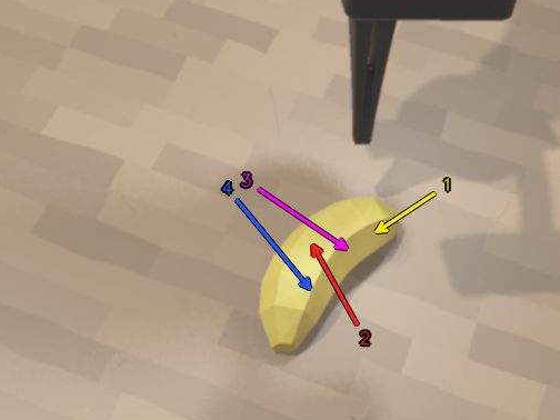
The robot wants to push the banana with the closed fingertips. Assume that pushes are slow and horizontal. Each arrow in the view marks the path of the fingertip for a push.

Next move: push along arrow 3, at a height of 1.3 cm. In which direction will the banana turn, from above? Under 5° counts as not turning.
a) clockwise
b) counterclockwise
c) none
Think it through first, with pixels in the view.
The push goes from [259, 189] to [345, 248].
In the view, it goes mostly right.
The center of mass is at [323, 258].
The push's line passes above the center of mass.
Pushing right, above the center of mass, turns it clockwise.
Answer: a
